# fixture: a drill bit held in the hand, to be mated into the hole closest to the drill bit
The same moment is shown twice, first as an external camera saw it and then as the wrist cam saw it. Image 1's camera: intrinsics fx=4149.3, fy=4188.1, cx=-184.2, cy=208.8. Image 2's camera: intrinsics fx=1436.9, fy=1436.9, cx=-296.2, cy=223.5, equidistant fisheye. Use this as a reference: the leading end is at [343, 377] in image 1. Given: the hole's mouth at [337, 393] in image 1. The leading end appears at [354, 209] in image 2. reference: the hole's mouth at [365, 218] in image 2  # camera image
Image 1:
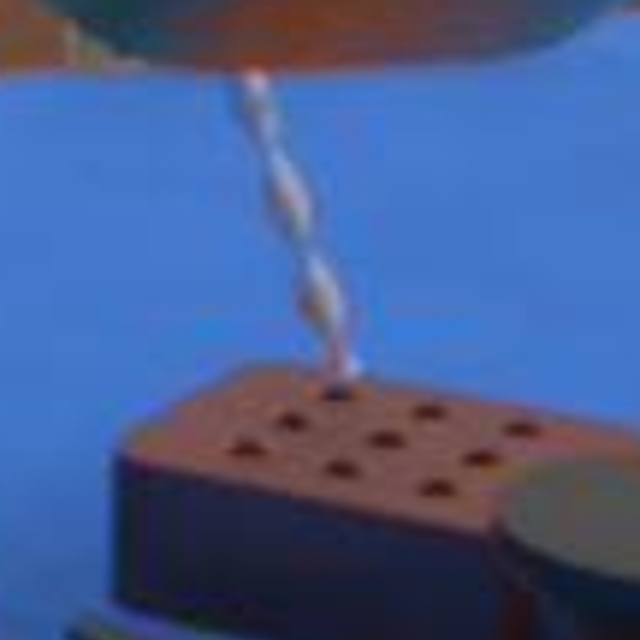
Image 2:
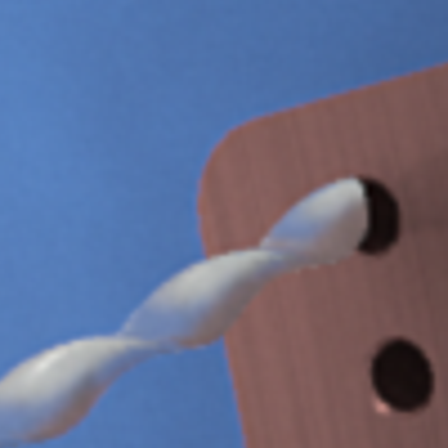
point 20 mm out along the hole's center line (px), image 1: [342, 254]

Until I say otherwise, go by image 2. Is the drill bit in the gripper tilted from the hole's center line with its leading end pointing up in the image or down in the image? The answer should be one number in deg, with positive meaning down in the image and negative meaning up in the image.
-12
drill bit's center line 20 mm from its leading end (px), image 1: [299, 248]

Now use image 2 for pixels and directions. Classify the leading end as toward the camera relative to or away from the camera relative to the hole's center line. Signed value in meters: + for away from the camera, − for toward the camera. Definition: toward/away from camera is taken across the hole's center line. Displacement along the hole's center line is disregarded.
-0.0005
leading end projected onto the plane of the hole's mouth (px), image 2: [366, 206]
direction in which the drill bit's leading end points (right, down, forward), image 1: [0.34, 0.89, 0.30]
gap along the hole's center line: 0.0020 m
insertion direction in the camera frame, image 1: [0.00, 0.96, 0.28]
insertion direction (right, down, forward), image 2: [0.83, -0.15, 0.54]
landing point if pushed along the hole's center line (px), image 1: [343, 392]

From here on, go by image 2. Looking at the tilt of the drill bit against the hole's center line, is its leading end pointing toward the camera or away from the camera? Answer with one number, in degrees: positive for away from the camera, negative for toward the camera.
-17

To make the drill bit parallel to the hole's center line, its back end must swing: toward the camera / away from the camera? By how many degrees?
toward, 17 degrees
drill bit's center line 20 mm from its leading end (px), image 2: [184, 315]

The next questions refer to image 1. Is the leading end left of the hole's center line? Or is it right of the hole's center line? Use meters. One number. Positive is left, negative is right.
-0.0008

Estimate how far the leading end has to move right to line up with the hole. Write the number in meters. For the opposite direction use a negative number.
-0.0008

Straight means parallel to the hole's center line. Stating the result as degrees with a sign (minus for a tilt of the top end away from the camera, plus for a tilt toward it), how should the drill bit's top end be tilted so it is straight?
-5°

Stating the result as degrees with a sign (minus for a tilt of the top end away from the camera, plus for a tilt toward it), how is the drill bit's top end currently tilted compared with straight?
+5°
